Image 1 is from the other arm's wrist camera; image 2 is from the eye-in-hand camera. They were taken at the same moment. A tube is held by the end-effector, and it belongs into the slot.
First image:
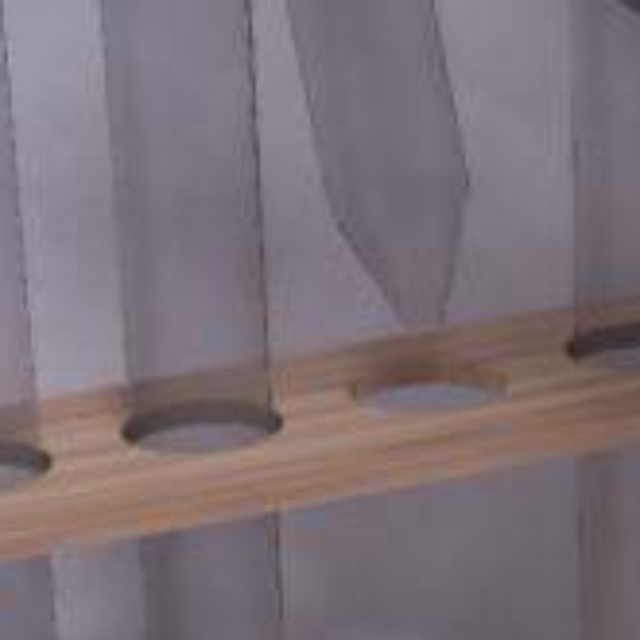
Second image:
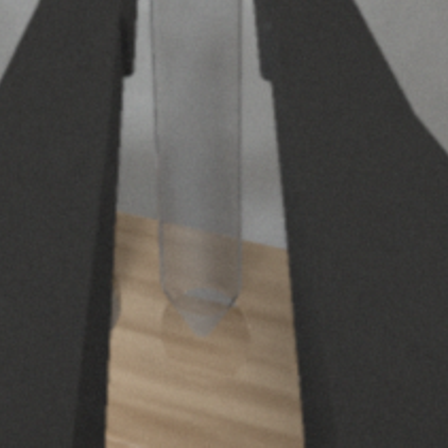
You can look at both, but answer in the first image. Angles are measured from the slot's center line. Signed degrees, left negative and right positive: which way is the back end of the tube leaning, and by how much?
-10°
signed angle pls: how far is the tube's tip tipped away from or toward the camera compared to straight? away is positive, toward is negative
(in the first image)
-19°
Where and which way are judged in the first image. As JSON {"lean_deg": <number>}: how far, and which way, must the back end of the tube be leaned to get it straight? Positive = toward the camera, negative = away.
{"lean_deg": 19}
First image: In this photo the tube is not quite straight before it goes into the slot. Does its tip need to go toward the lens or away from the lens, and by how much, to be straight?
Away from the lens, 19°
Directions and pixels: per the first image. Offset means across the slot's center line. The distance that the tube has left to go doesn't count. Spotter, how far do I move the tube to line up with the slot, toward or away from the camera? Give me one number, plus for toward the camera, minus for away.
-1.0 mm
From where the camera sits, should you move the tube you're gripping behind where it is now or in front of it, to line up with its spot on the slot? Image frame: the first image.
Behind
